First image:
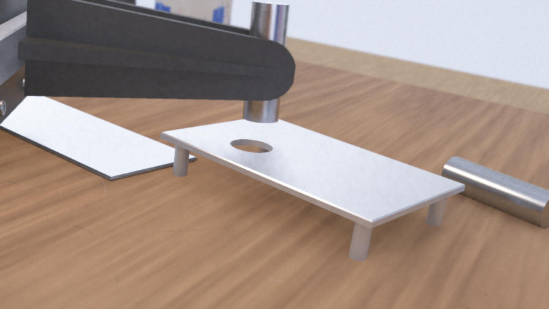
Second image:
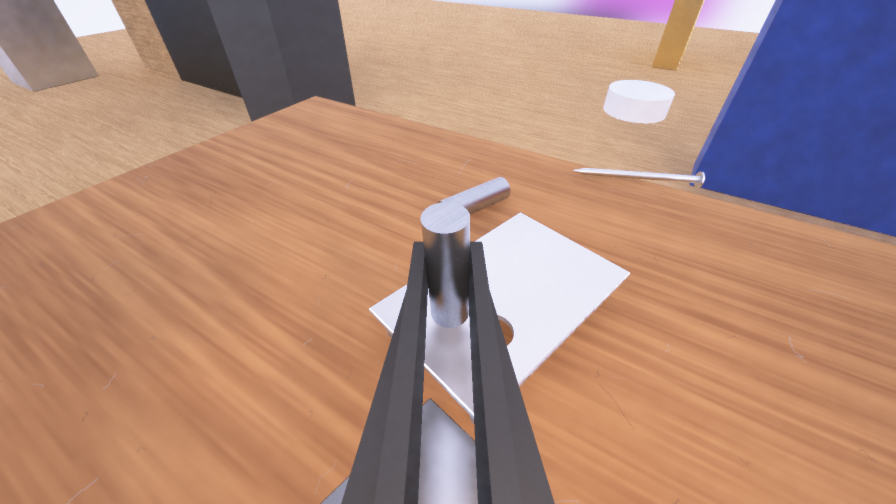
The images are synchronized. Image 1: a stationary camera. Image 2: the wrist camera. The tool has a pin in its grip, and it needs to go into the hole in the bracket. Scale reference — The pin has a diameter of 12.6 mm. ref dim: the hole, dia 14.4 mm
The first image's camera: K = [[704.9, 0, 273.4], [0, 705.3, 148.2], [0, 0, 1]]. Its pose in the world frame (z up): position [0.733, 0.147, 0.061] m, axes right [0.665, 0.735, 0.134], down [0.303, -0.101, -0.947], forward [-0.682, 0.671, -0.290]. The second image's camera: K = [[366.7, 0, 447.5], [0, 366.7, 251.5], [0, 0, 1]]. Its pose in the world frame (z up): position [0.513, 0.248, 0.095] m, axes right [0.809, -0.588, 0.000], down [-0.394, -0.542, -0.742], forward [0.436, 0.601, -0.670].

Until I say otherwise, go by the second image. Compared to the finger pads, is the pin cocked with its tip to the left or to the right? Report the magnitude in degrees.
Right, 2°
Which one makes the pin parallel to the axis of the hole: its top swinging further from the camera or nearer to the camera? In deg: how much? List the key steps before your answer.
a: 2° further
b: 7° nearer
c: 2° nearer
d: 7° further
If it were straight, the pin would be seen about 39° from end-on
It's seen about 37° from end-on
Its top leans 39 - 37 = 2° nearer to the camera, so its tip points further from the camera
Answer: a
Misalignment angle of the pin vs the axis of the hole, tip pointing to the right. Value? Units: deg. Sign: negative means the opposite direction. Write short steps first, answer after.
Tip at [450, 311]
30 mm back along its center line: [446, 245]
If it were straight, that would be at [450, 243]
The difference has a component of 3.2 px to the left
At about 3.63 px/mm, that's 3.2 / 3.63 = 0.9 mm
Its top leans asin(0.9 / 30) = 2° that way, so its tip points to the right
Answer: 2
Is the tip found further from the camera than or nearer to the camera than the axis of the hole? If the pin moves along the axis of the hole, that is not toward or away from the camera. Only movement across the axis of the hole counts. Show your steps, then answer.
The second image: tip at [450, 311], hole at [492, 330]
The first image: tip at [260, 118], hole at [251, 145]
Let g be the gap along the axis, d the offset away from the second image's camera, and s the offset to the right in the second image
s ≈ -14.5 mm
In the second image it looks 3.9 mm out along the axis: 0.59 g + 0.8 d + 0.08 s = 3.9
In the first image it looks 9.7 mm out along the axis: 0.96 g - 0.29 s = 9.7
Solving: g = 5.7 mm, d = 2.1 mm
Answer: Further
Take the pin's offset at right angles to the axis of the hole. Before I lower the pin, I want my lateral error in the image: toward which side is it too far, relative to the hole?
The left.
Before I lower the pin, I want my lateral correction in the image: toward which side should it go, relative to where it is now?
The right.
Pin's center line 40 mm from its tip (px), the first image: [270, 2]
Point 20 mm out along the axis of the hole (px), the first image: [259, 87]
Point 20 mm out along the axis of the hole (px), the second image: [497, 290]
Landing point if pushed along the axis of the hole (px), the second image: [449, 322]
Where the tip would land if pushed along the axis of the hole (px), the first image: [258, 134]
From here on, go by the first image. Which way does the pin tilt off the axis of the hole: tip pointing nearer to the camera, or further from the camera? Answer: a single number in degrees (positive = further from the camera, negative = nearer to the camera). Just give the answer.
-2
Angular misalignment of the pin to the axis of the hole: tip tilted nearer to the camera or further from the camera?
Nearer
